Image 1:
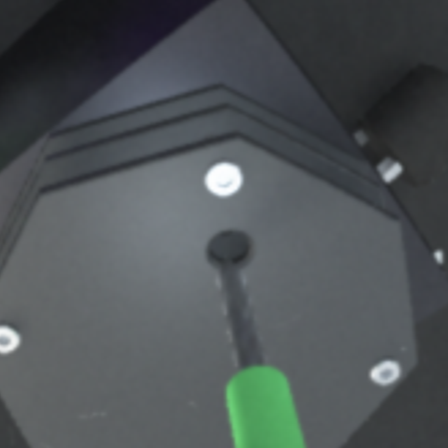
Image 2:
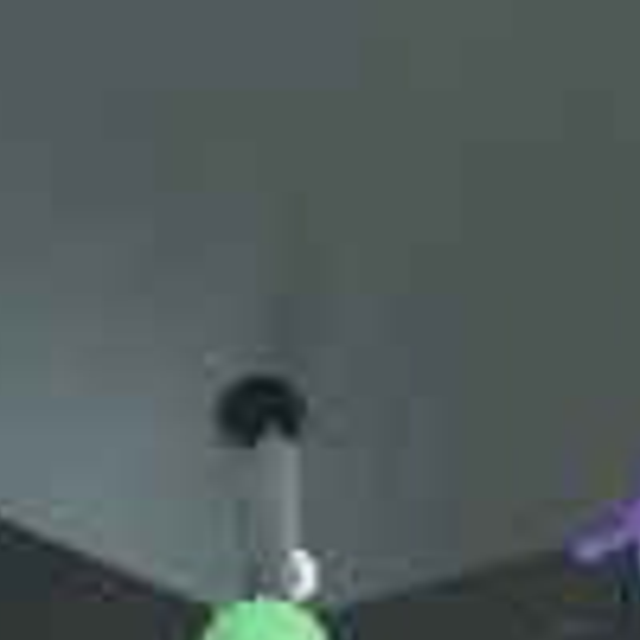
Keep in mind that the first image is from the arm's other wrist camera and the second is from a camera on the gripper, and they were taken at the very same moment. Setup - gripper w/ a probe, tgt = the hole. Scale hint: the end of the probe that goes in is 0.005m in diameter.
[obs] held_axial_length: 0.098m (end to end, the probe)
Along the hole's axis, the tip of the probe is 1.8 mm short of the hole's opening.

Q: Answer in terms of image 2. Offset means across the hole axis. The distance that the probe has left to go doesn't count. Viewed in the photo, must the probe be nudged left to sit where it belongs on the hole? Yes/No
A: Yes

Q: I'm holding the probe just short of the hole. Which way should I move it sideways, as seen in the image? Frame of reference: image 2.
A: Left.
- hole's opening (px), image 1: [230, 251]
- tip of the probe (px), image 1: [225, 256]
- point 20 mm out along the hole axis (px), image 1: [244, 312]
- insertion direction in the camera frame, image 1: [-0.01, -0.63, 0.77]
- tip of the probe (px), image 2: [273, 429]
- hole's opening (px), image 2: [260, 421]
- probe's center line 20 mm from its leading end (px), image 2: [269, 532]
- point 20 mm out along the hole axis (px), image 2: [258, 522]
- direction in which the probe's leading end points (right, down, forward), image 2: [0.03, -0.58, 0.81]
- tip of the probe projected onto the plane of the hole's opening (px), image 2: [272, 420]
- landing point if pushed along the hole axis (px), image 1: [224, 251]
